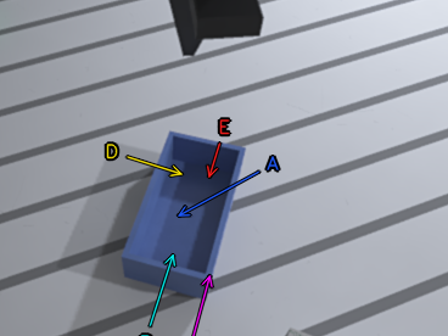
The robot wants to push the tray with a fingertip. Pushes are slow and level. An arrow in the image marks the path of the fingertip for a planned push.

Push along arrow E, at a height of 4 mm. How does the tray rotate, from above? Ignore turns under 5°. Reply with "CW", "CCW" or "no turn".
no turn
